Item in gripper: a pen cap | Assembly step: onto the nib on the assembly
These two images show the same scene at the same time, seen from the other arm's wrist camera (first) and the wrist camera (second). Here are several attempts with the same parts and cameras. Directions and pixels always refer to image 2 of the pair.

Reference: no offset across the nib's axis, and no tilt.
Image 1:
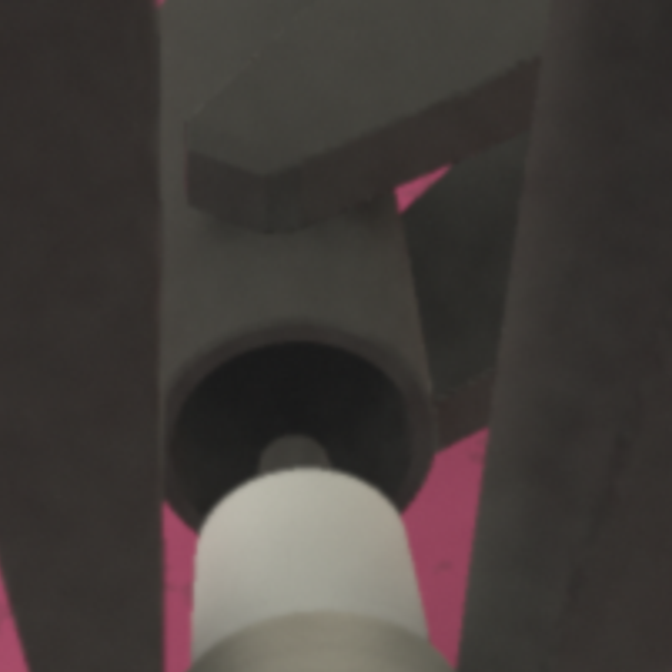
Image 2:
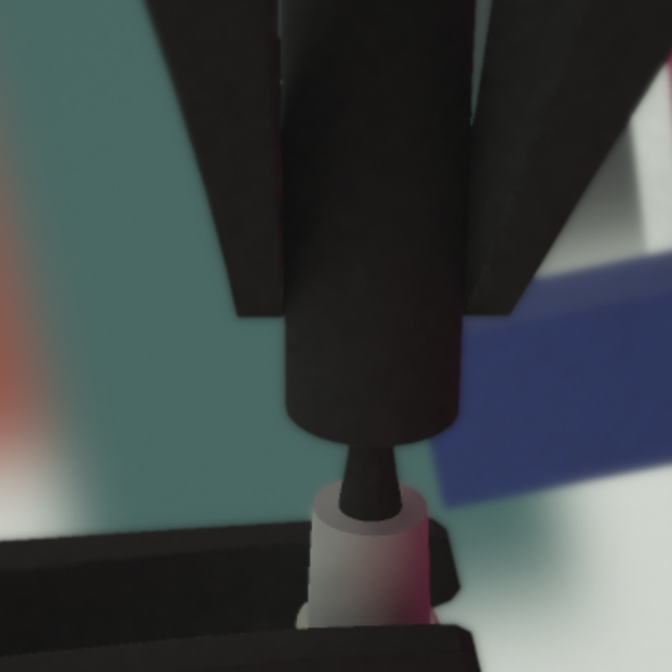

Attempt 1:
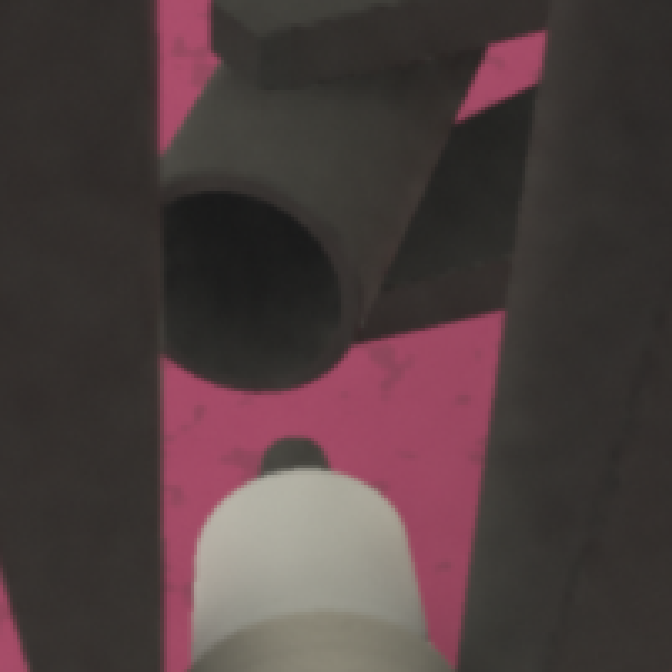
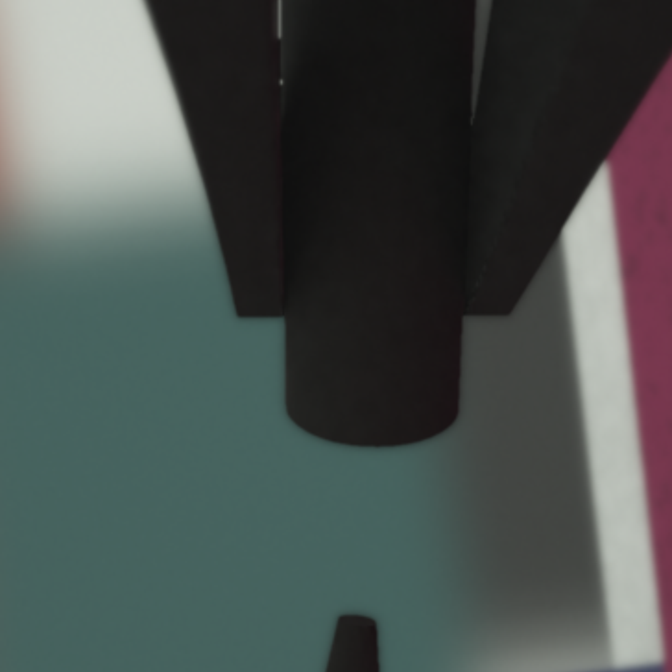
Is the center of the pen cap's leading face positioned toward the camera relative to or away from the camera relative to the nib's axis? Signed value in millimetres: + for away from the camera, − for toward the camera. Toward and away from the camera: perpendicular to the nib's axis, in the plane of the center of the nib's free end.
+2.7

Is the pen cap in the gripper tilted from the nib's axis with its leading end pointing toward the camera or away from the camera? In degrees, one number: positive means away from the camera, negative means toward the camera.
+20

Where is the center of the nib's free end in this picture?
[357, 619]

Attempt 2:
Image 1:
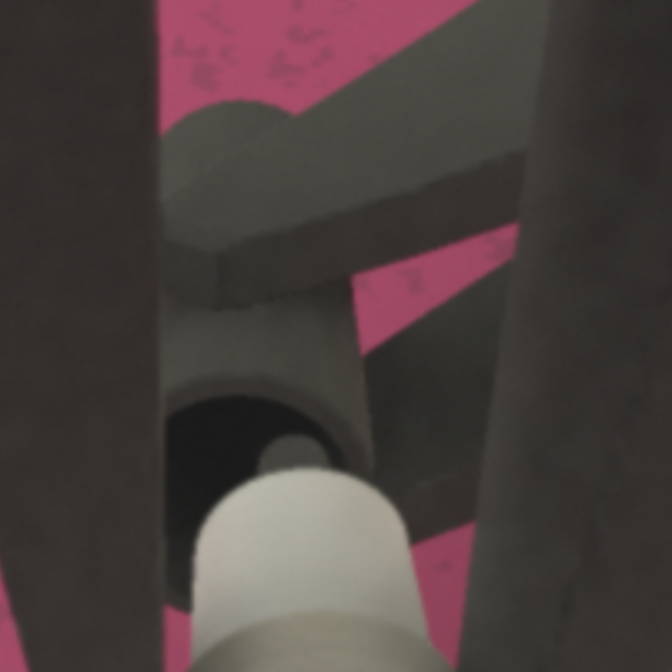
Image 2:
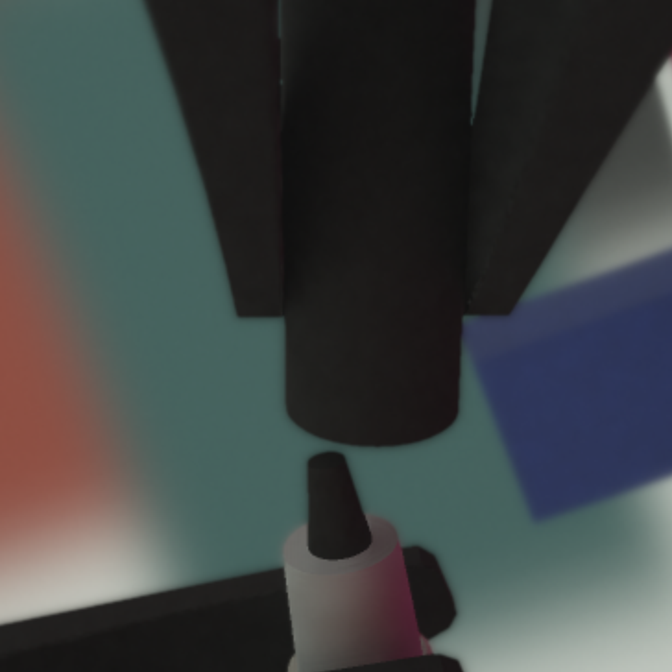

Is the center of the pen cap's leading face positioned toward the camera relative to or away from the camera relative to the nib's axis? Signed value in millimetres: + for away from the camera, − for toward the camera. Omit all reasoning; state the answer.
+2.8

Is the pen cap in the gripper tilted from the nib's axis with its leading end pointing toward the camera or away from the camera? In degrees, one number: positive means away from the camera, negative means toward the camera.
+2

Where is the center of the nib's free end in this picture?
[326, 459]
